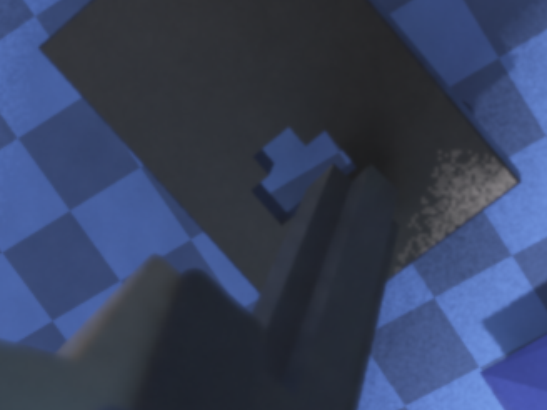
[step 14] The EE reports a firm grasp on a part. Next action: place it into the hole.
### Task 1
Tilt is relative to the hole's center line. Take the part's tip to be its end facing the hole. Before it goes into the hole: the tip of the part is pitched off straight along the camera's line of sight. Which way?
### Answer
Toward the lens
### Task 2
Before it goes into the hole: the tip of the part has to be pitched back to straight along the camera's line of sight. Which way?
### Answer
Away from the lens
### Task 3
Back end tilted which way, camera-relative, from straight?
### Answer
Away from the camera.
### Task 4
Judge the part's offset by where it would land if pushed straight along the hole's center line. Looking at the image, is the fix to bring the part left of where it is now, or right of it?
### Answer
The fix is to bring it left.
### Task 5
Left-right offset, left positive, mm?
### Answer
-7.0 mm
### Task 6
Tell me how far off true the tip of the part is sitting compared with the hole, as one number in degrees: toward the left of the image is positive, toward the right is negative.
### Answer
-2°
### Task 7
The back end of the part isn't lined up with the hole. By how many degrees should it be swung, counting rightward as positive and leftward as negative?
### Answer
+2°
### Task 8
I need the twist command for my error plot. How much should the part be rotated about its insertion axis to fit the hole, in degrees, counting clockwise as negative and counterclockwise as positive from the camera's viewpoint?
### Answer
-6°
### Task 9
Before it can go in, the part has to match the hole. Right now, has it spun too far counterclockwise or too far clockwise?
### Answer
counterclockwise
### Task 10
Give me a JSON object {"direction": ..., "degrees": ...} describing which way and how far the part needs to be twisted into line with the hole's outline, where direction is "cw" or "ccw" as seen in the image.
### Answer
{"direction": "cw", "degrees": 6}
